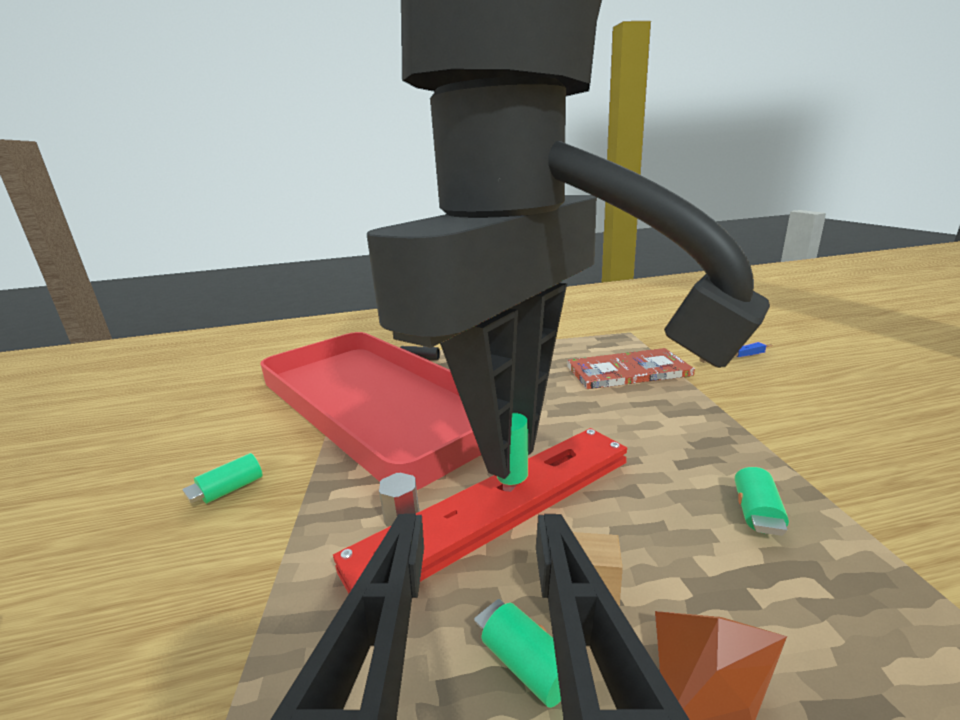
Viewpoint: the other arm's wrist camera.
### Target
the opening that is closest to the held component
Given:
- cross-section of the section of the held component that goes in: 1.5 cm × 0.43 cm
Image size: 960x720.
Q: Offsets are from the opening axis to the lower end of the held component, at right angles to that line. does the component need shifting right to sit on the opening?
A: no
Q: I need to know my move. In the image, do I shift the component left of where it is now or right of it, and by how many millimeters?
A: Left of it, 2 mm
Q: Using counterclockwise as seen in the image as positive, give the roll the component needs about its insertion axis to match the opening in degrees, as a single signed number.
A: -19
